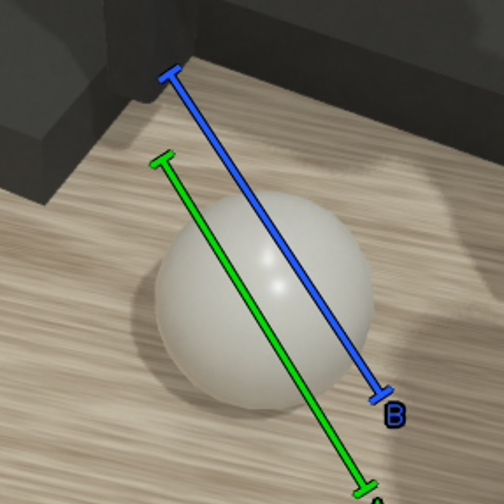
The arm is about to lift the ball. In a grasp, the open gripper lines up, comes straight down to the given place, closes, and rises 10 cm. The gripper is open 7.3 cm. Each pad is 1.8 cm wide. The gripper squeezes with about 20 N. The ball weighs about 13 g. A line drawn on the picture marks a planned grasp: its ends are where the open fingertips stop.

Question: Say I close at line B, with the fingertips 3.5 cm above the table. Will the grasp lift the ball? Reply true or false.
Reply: false
